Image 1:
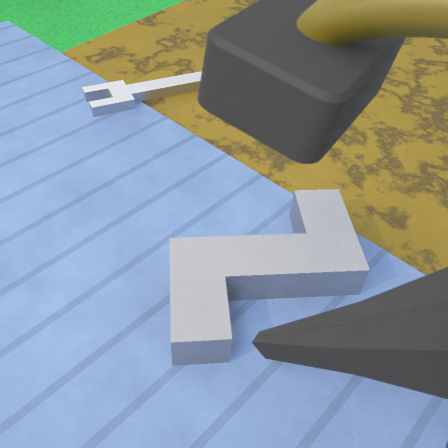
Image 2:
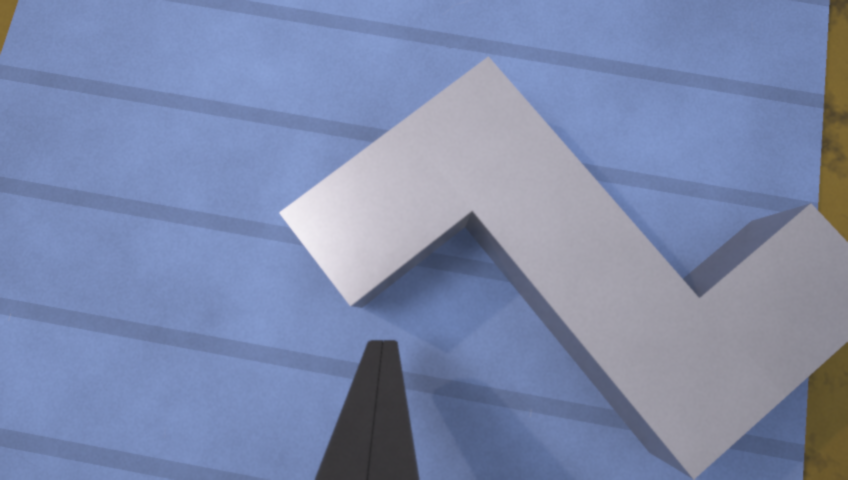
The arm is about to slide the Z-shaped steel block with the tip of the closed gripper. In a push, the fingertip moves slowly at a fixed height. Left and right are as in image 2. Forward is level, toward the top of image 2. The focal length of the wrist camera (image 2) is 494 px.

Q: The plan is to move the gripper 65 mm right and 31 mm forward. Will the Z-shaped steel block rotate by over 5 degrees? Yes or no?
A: No
